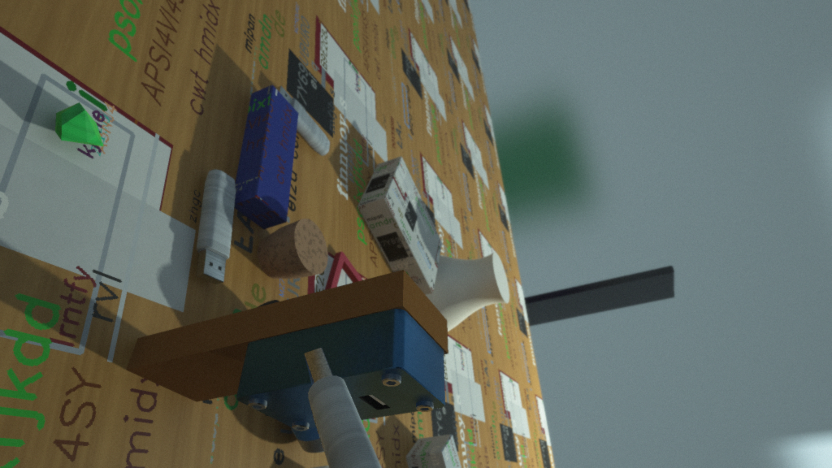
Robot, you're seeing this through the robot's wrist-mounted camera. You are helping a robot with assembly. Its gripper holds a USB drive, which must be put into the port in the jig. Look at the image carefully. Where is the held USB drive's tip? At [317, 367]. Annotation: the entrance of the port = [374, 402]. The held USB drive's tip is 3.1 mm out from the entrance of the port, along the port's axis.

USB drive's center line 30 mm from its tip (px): [352, 461]
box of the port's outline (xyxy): [357, 394, 390, 410]
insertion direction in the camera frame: [0.00, -0.79, 0.61]
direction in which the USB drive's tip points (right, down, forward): [-0.39, -0.43, 0.82]
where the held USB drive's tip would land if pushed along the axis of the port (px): [318, 356]
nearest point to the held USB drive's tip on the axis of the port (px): [374, 412]
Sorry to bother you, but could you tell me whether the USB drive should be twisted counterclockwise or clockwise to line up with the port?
Counterclockwise
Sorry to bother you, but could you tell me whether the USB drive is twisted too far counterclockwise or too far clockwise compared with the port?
Clockwise
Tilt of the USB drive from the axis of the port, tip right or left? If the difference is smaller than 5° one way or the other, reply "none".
left
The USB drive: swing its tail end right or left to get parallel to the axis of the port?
left
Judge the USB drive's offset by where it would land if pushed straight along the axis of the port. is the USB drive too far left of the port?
yes
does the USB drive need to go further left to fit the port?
no
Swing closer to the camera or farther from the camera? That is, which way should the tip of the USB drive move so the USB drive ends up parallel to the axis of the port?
closer
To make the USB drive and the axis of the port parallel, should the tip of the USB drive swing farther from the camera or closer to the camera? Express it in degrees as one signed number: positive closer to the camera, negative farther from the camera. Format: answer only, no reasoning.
27.3
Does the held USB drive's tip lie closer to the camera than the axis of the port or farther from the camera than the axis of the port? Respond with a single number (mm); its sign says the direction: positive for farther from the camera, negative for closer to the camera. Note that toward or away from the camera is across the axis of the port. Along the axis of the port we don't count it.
-30.9
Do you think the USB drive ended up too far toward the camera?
Yes
